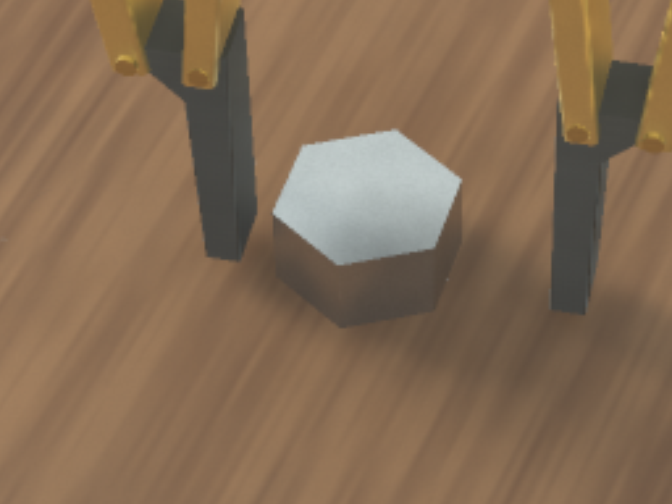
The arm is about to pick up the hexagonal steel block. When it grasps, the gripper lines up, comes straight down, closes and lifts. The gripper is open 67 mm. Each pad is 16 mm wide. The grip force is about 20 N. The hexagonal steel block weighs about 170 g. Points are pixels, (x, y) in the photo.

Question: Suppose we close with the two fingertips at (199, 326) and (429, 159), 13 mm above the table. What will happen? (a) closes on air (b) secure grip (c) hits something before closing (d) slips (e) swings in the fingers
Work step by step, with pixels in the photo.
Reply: Way in: clear.
The fingers overlap it by 7 mm from their tips.
Width at the pads: 35 mm
Once gripped, the pads press on it head-on.
Weight: about 170 g
Center of mass: (368, 228), 3 mm horizontally from the middle of where it's gripped
The pads can hold that.
Answer: b
